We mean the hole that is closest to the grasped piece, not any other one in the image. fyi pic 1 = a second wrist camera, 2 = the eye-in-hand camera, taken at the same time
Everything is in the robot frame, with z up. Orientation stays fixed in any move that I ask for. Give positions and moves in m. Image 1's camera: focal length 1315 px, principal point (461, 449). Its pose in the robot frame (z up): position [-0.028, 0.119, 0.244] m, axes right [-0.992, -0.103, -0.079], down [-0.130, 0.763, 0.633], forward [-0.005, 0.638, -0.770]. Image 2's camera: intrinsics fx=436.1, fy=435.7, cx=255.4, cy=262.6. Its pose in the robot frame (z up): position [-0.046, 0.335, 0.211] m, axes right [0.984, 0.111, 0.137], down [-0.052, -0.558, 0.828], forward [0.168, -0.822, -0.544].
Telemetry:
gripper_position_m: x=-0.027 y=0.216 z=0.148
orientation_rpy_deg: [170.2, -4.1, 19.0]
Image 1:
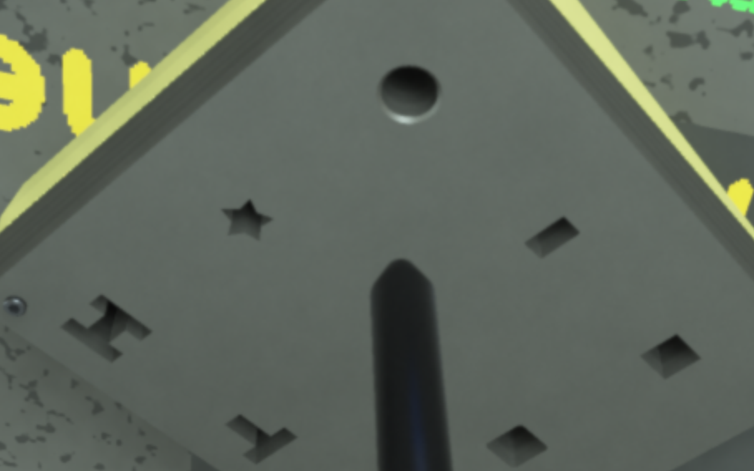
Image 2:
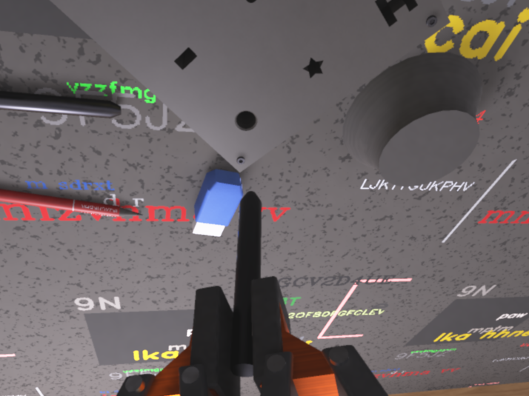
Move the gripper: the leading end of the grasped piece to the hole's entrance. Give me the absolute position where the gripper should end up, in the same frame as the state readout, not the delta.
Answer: x=-0.023 y=0.213 z=0.101
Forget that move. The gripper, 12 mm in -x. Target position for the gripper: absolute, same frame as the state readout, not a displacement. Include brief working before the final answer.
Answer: Now at x=-0.027 y=0.216 z=0.148
Move by x=-0.012 y=0.000 z=0.000
x: -0.027 - 0.012 = -0.039
y: 0.216 + 0.000 = 0.216
z: 0.148 + 0.000 = 0.148
So: x=-0.039 y=0.216 z=0.148
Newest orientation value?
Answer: [170.2, -4.1, 19.0]
